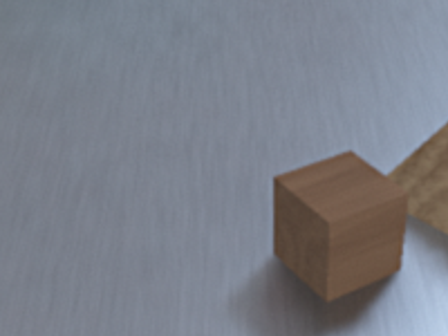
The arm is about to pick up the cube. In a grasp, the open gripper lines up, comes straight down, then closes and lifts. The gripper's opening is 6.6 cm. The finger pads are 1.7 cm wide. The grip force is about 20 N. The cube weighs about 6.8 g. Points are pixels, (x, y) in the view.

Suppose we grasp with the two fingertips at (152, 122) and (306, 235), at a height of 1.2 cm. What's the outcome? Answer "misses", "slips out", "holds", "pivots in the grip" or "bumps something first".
bumps something first
